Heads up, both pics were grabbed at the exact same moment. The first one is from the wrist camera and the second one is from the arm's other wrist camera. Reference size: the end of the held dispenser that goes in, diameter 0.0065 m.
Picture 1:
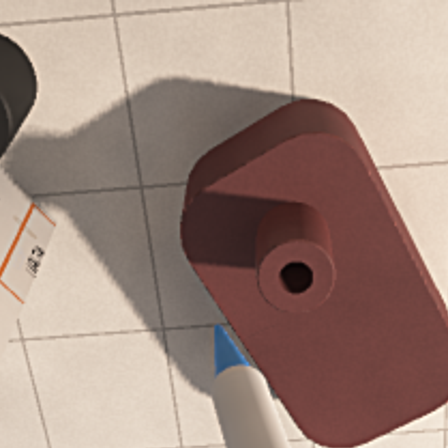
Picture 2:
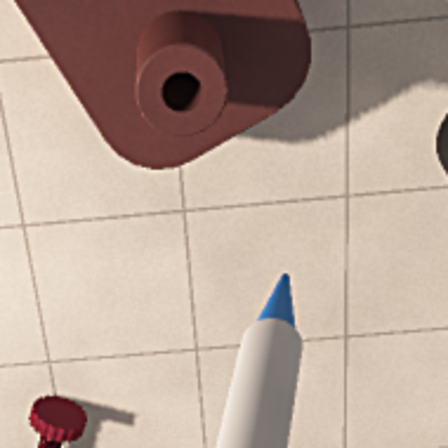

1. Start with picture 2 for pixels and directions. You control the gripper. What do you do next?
Swing the held dispenser's rear end 10° to the right, pivoting on its tip. Move the held dispenser 12.2 mm to the left and 14.1 mm toward the viewer. Then guide it straight in.
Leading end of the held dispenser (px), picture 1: x=217, y=327
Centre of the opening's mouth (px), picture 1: x=296, y=277
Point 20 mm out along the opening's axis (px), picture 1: x=299, y=323
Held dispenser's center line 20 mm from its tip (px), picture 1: x=239, y=391
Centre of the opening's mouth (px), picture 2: x=181, y=92
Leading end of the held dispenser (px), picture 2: x=285, y=277
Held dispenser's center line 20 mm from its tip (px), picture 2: x=271, y=347
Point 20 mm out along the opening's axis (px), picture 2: x=184, y=134
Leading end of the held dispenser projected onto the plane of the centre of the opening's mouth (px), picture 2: x=261, y=158
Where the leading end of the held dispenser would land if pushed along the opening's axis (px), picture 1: x=224, y=220
